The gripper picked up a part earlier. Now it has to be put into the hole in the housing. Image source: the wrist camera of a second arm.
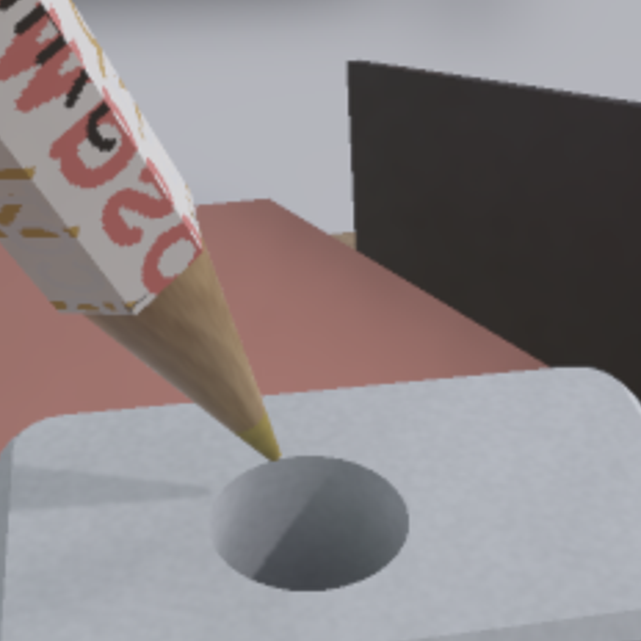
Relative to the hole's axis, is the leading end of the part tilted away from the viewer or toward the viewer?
Away
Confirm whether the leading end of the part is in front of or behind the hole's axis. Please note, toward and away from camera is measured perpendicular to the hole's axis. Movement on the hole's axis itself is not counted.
Behind
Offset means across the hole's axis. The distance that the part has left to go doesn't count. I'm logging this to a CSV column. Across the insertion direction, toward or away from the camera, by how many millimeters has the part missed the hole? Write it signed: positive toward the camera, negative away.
-1.1
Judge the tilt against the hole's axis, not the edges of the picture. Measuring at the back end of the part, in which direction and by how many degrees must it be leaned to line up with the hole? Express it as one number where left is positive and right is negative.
-20.6°
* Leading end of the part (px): (274, 455)
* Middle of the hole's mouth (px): (309, 519)
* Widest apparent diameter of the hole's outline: 200 px
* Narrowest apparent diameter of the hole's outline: 135 px
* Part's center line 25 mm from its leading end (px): (64, 167)
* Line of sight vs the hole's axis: 47.7°
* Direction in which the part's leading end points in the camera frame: [0.31, 0.54, 0.79]
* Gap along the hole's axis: 4.3 mm
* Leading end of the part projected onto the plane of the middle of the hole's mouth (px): (276, 508)
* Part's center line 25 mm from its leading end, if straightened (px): (261, 55)
